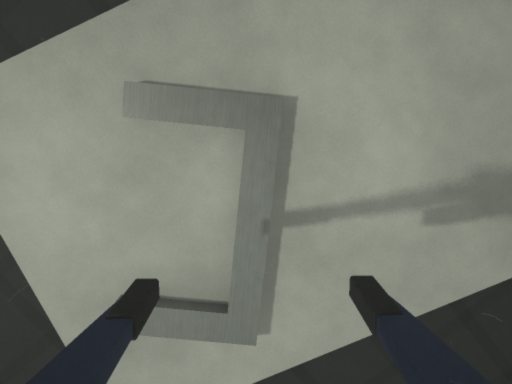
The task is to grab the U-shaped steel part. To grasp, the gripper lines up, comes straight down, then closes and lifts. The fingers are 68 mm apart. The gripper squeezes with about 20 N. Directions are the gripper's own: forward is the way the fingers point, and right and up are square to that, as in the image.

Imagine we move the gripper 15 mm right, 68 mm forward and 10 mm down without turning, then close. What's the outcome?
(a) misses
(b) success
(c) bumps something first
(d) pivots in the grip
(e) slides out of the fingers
b

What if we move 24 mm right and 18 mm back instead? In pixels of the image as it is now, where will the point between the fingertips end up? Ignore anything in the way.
(333, 310)

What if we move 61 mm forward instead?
(253, 238)

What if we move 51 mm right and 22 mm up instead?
(398, 226)
